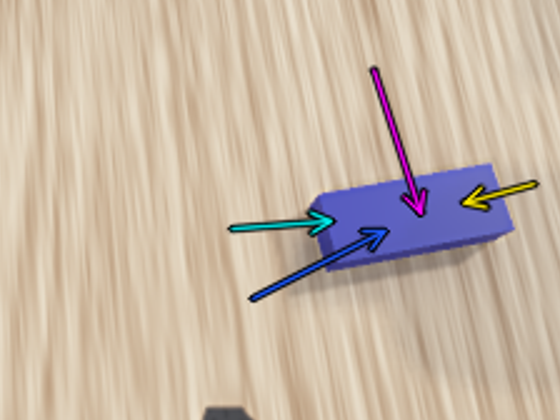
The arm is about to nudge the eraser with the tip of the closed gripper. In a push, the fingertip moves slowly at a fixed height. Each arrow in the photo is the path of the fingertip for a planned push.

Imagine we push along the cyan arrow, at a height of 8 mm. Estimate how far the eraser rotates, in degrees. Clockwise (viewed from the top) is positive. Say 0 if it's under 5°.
0
